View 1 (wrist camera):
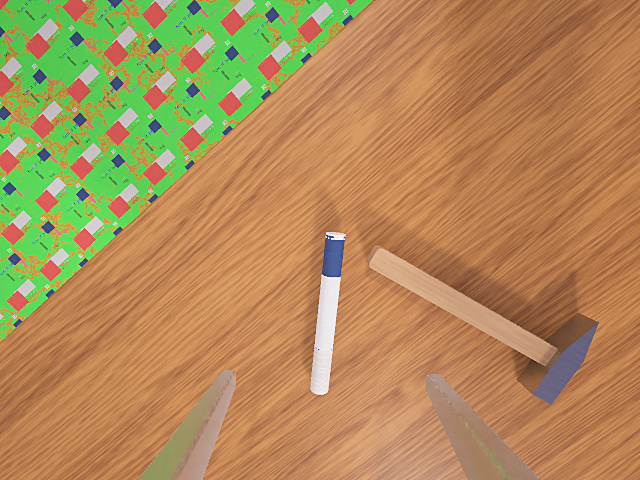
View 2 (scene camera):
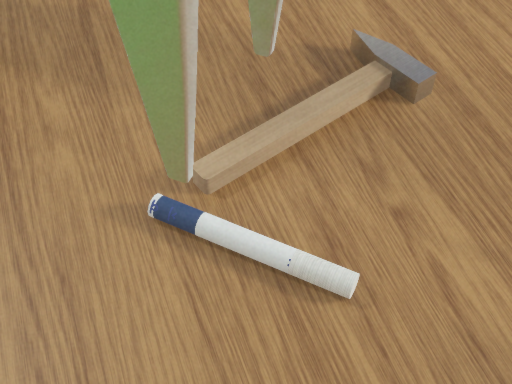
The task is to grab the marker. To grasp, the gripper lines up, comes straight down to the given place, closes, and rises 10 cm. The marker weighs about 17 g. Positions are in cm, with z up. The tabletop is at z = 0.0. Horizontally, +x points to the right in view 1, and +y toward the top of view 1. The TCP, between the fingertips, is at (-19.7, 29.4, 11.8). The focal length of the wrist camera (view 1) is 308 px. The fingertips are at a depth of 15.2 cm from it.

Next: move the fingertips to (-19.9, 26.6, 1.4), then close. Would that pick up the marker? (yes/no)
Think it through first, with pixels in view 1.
Open fingertips: (267, 334) and (378, 337)
Their height above the table: 1.4 cm
Way in: clear.
The fingers overlap it by 0.2 cm from their tips.
They meet a corner or a slope.
That's too steep for friction to hold.
Answer: no

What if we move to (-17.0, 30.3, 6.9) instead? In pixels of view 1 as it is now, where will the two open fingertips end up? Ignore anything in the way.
(296, 318) and (440, 321)

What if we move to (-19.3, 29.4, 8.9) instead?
(255, 347) and (415, 350)
